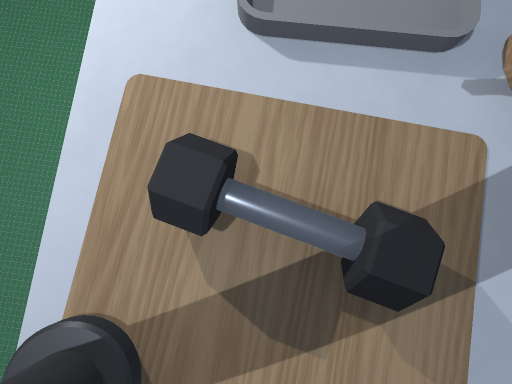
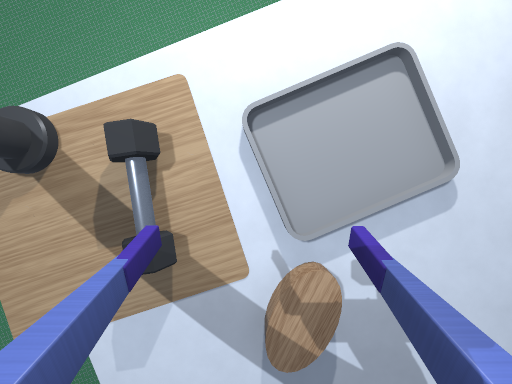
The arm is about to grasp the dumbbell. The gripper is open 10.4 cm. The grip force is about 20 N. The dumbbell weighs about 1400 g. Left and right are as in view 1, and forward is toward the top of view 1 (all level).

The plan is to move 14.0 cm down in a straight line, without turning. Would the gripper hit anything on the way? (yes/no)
no
